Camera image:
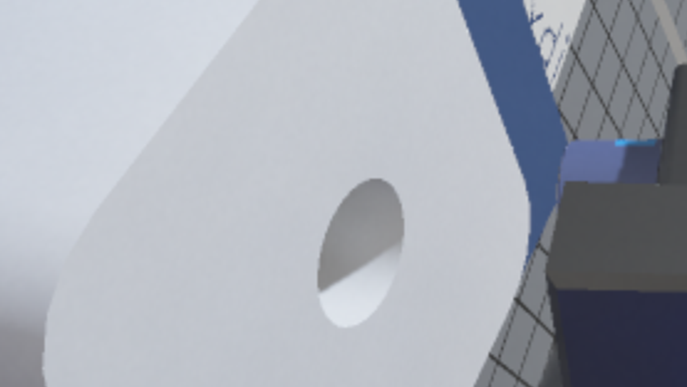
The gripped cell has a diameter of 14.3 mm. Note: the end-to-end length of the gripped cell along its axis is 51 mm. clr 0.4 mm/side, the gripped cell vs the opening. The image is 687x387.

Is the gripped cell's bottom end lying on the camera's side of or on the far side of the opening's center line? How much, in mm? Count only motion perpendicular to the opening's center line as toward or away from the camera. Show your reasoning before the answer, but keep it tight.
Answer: Leading end at (569, 209), opening at (363, 252)
Gap along the axis ≈ 18.1 mm
Pushed straight in, it lands at (407, 182)
Its miss has a component of 26.8 px away from the camera
Scale that way ≈ 4.99 px/mm
Offset = 26.8 / 4.99 = 5.4 mm
=> 5.4 mm to the far side

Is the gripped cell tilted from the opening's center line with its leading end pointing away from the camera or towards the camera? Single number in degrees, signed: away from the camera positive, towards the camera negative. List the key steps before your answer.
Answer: If it were straight, the gripped cell would be seen about 69° from end-on
It's seen about 79° from end-on
Its back end leans 79 - 69 = 10° away from the camera, so its leading end points towards the camera
=> -10

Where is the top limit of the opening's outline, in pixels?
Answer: (380, 178)

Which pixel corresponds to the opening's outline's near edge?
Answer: (321, 247)

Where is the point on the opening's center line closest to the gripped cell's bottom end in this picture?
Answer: (533, 281)

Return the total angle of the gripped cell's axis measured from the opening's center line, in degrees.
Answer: 14
